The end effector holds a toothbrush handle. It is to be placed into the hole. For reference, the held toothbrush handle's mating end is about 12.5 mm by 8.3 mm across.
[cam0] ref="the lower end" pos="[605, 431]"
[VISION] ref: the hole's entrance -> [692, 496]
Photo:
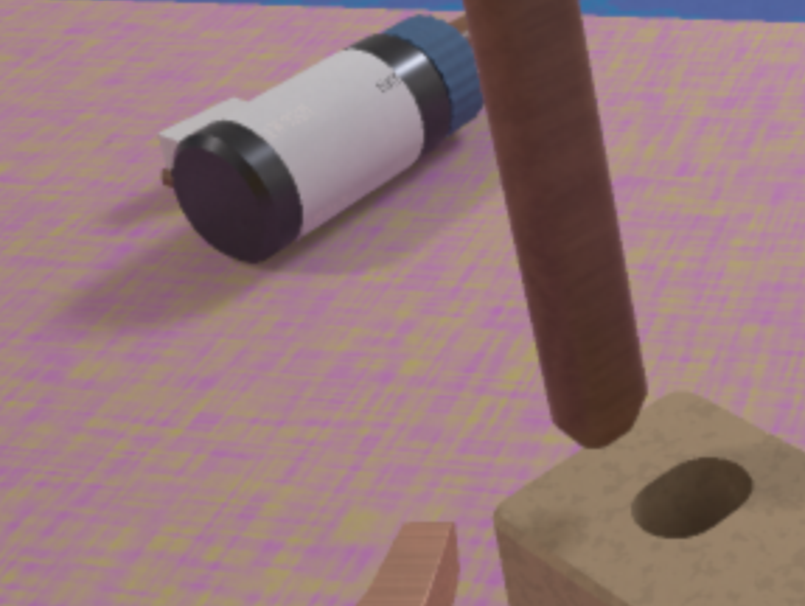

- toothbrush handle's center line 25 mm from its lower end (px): [569, 247]
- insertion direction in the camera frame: [0.06, 0.87, 0.50]
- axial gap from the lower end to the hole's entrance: 8.1 mm
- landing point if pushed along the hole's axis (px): [612, 484]
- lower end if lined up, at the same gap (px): [686, 443]
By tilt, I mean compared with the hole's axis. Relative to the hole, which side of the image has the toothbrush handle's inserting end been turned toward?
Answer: Right
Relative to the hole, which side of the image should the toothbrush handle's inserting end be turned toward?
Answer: Left
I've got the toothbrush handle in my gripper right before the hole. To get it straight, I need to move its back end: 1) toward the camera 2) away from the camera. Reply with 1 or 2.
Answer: 1
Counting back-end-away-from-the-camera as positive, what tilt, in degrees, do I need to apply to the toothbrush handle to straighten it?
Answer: -3 degrees
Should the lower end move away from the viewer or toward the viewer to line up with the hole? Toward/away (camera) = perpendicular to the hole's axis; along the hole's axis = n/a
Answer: toward
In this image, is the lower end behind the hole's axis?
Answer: yes
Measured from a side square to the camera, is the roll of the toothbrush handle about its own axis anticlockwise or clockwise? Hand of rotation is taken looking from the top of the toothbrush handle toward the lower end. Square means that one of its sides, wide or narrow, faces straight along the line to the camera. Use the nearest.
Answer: anticlockwise
